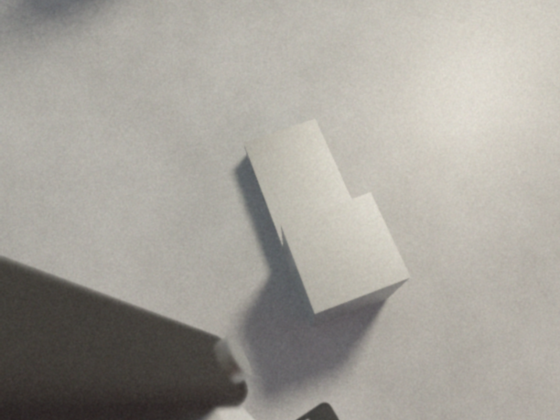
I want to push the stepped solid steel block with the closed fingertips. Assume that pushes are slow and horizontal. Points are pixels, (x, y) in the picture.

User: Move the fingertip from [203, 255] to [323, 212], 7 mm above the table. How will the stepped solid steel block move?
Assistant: It slides, and turns clockwise by about 30° (seen from above).
